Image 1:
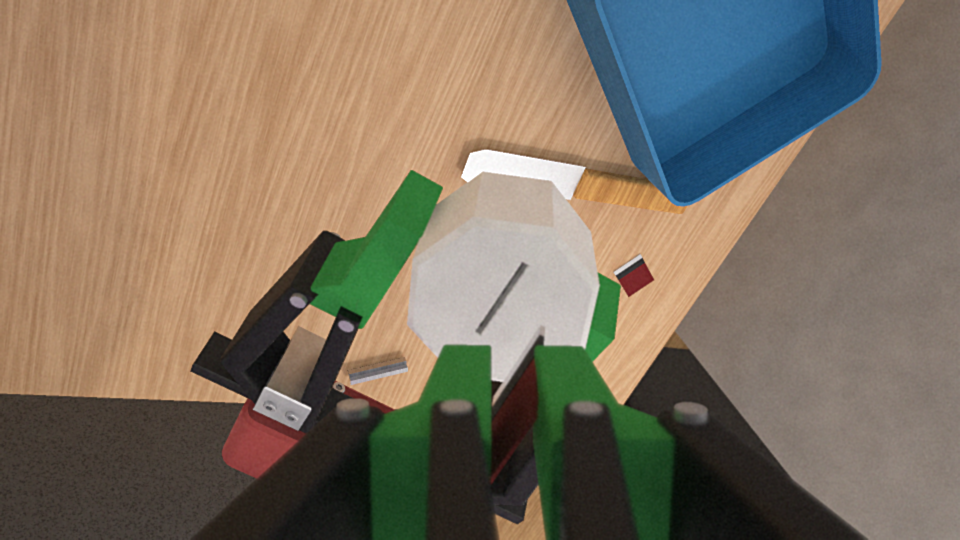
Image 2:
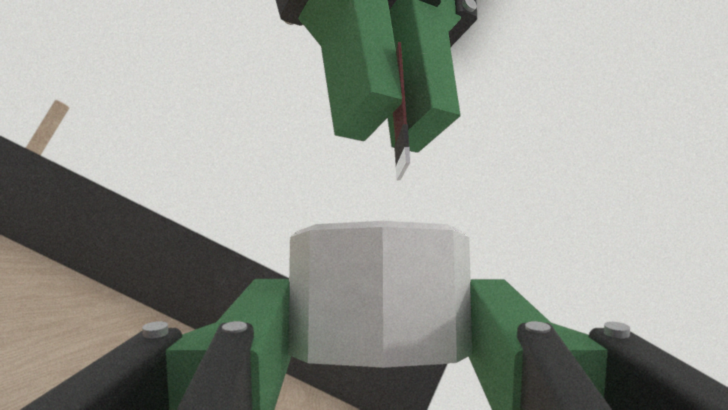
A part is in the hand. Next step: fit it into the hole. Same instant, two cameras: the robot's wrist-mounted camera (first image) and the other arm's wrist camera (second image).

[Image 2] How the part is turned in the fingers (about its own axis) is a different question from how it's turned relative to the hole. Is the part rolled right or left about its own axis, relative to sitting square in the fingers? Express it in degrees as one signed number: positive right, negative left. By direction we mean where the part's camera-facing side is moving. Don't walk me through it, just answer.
-27

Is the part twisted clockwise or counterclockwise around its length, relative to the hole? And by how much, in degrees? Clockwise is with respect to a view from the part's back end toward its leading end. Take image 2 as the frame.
3° counterclockwise

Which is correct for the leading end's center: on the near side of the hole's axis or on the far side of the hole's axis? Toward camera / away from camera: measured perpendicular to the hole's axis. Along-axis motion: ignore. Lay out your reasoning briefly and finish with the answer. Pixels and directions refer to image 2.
Image 2: leading end at [402, 172], hole at [374, 232]
Image 1: leading end at [518, 362], hole at [500, 299]
Let g be the gap along the axis, d the offset away from image 2's camera, and s the offset to the right in image 2
s ≈ 7.7 mm
In image 2 it looks 16.1 mm out along the axis: 0.99 g - 0.11 d = 16.1
In image 1 it looks 13.5 mm out along the axis: 0.5 g - 0.76 d + 0.41 s = 13.5
Solving: g = 15.9 mm, d = -3.1 mm
Answer: near side
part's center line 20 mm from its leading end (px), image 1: [511, 418]
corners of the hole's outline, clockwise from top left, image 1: [522, 262], [528, 265], [480, 335], [474, 332]
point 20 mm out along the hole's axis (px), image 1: [496, 346]
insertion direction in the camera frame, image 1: [0.07, -0.46, 0.88]
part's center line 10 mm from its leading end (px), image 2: [400, 136]
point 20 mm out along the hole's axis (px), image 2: [374, 160]
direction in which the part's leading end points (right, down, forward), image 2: [0.06, 0.99, -0.16]
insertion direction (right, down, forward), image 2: [0.00, 0.99, -0.15]
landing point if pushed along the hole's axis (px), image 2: [403, 230]
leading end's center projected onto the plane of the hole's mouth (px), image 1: [520, 325]
